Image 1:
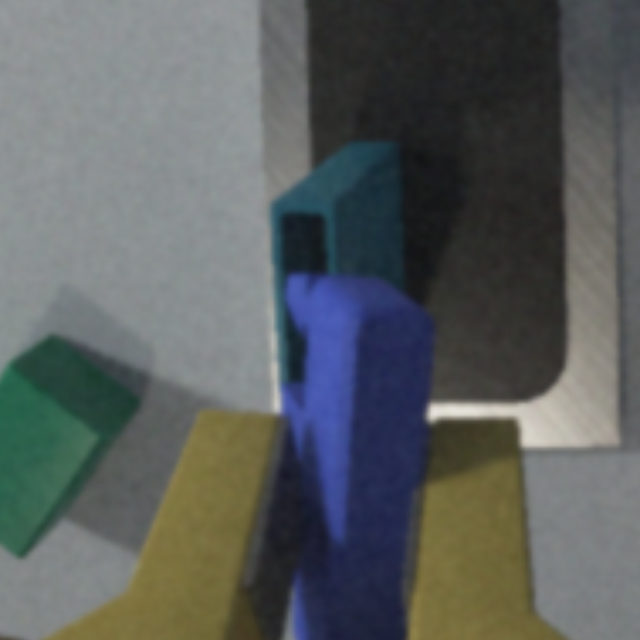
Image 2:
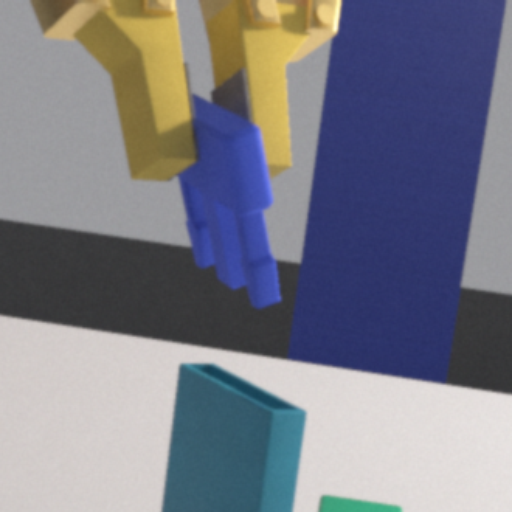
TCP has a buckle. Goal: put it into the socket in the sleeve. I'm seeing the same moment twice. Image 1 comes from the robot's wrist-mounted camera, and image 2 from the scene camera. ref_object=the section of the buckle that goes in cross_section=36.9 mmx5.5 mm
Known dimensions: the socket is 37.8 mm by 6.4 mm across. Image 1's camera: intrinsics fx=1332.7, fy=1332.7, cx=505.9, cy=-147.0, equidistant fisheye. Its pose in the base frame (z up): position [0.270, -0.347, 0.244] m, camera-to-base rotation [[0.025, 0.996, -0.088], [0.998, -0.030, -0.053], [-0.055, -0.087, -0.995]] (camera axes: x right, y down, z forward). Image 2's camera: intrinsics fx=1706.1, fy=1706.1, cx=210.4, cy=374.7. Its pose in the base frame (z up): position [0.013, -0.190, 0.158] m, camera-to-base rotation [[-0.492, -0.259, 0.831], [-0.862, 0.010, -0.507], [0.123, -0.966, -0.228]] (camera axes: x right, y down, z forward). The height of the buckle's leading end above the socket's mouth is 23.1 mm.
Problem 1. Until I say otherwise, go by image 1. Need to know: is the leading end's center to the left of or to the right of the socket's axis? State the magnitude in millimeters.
Right, 4 mm
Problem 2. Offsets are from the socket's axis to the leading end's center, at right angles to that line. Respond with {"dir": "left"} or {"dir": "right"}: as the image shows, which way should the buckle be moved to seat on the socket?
{"dir": "left"}
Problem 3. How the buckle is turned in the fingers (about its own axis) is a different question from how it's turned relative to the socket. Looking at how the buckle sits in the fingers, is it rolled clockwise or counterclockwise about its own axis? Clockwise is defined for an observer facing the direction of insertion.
Clockwise
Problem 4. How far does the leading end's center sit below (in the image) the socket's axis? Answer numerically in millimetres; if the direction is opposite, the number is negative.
1
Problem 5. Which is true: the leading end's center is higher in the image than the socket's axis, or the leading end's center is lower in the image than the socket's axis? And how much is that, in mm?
Lower, 1 mm
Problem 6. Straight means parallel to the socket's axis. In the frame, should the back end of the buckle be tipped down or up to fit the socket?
down
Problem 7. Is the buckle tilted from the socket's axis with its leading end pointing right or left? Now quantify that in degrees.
Left, 21.9°
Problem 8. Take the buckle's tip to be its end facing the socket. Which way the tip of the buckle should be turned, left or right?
It should be turned to the right.
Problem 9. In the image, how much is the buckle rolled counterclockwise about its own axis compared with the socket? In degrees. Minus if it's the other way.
-6.4
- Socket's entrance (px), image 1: x=308, y=348
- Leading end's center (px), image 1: x=302, y=411
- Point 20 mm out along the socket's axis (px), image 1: x=275, y=393
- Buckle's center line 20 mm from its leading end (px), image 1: x=336, y=461
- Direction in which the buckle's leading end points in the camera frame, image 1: [-0.32, 0.13, 0.94]
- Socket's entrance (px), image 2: x=240, y=385
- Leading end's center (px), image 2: x=236, y=281
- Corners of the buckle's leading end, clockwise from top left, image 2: x=195, y=263, x=217, y=256, x=281, y=300, x=257, y=309
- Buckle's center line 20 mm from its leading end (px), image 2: x=219, y=195
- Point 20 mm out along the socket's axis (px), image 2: x=252, y=296
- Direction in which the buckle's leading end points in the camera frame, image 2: [0.19, 0.88, 0.44]
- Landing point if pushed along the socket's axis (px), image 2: x=223, y=384
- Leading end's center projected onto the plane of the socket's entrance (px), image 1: x=336, y=357
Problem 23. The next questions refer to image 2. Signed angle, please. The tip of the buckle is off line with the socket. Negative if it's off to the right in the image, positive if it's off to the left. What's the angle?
-17.1°
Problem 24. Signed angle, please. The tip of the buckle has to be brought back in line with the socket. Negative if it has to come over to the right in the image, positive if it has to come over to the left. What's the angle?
17.1°
